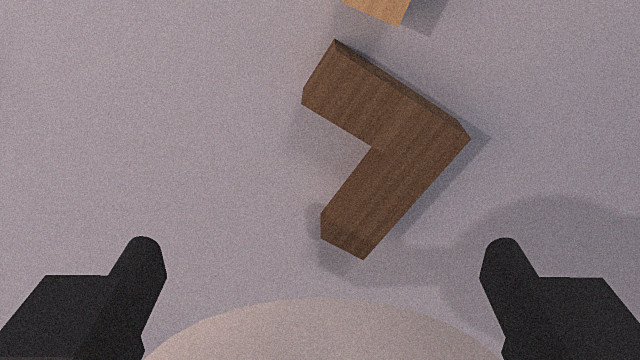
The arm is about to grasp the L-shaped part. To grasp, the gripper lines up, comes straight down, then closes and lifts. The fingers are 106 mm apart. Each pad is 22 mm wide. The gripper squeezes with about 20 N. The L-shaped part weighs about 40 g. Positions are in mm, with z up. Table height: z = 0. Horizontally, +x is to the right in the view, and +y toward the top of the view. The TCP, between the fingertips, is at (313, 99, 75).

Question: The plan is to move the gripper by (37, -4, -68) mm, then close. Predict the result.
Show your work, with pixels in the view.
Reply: Open fingertips: (289, 173) and (512, 174)
Their height above the table: 8 mm
Way in: clear.
The fingers overlap it by 14 mm from their tips.
Width at the pads: 31 mm
Once gripped, the pads press on it head-on.
Weight: about 40 g
Center of mass: (378, 152), 14 mm horizontally from the middle of where it's gripped
The pads can hold that.
Answer: It's held firmly, and lifts cleanly.

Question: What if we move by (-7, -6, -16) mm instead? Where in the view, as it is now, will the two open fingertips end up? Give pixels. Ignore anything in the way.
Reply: (163, 243) and (446, 244)

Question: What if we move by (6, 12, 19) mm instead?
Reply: (157, 273) and (533, 275)

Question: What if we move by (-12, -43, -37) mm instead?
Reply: (181, 280) and (411, 281)

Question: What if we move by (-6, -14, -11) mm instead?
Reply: (165, 269) and (447, 270)

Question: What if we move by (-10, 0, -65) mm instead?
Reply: (187, 168) and (414, 169)

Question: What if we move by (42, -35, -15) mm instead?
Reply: (294, 302) and (556, 304)

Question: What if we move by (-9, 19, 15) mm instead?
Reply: (104, 242) and (478, 244)
